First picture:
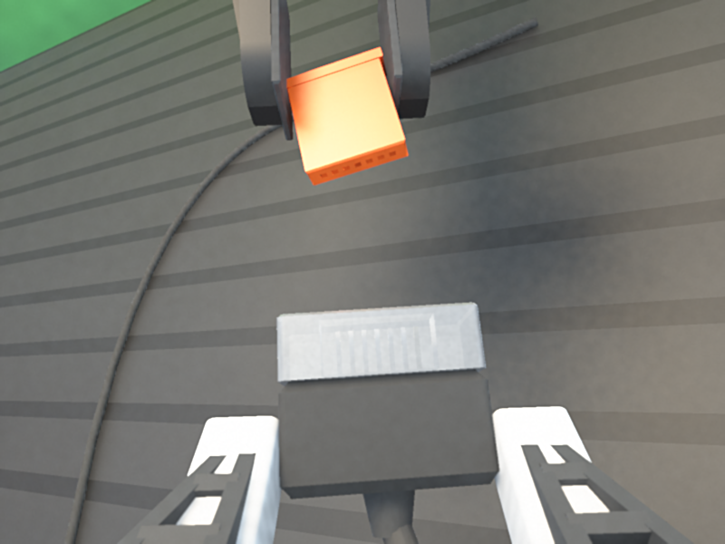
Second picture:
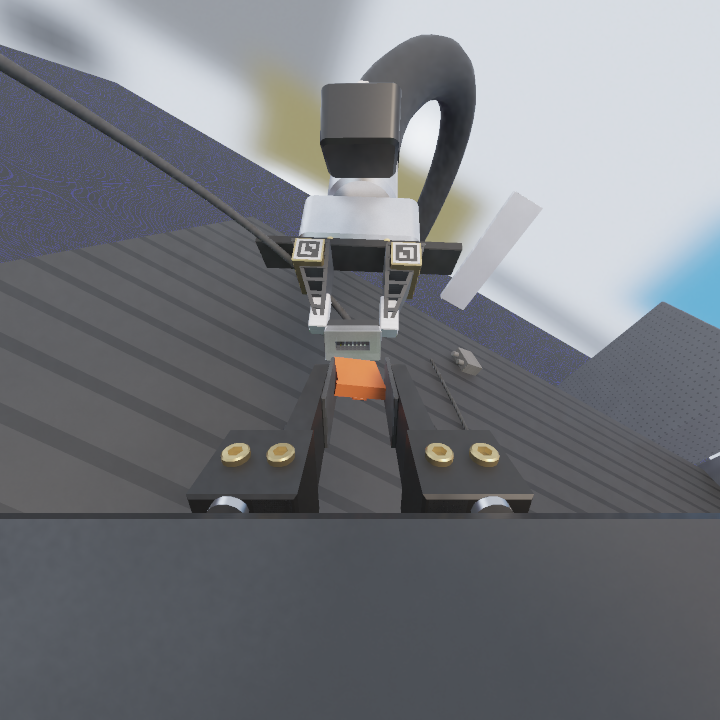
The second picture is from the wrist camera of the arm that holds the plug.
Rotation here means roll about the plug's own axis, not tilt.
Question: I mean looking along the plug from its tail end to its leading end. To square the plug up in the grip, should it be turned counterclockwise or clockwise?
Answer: counterclockwise
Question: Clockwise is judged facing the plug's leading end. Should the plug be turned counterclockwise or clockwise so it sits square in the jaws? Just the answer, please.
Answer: clockwise
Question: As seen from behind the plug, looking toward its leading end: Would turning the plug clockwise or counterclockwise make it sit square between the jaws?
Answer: counterclockwise
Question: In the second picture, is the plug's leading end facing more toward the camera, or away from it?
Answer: away
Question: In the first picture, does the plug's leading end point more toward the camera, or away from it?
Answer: toward
